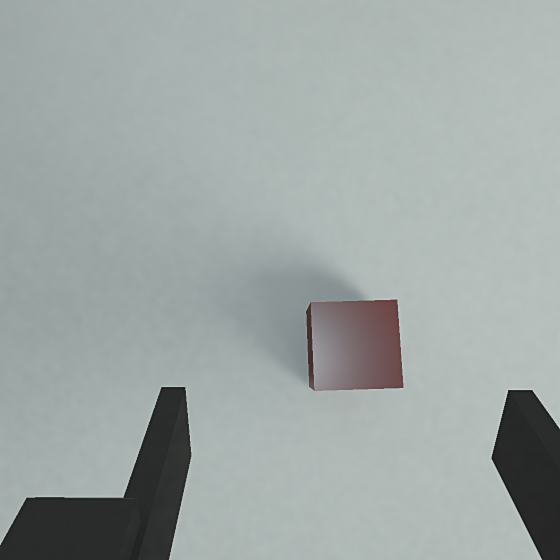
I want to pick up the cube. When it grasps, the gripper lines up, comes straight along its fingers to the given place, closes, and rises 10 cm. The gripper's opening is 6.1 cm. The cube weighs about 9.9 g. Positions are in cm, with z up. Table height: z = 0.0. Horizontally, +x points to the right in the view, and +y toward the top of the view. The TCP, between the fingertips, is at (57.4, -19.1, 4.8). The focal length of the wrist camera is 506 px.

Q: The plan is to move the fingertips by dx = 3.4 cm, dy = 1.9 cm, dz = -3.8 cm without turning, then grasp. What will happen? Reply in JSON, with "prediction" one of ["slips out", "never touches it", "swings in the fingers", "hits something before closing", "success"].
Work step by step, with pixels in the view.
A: Open fingertips: (336, 336) and (555, 338)
Their height above the table: 1.0 cm
Way in: a finger hits the cube at (326, 389).
Answer: {"prediction": "hits something before closing"}

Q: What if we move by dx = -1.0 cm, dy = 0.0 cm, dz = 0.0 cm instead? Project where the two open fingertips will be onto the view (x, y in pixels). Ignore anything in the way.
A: (138, 420) and (447, 423)

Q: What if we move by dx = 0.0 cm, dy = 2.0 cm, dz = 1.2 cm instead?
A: (180, 312) and (518, 315)

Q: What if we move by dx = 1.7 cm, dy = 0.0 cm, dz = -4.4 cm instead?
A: (276, 403) and (491, 405)

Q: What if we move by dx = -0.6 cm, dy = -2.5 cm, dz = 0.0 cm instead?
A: (155, 556) and (478, 559)
